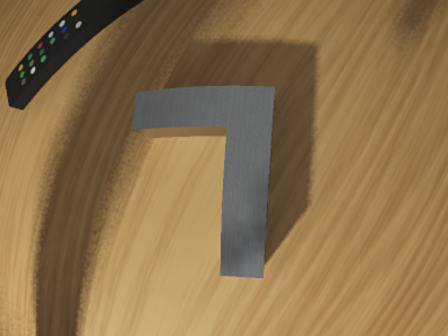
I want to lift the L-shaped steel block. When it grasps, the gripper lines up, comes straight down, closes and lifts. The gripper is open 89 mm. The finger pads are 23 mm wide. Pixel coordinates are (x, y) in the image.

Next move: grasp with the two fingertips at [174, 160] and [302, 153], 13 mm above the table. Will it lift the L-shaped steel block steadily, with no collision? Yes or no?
Yes
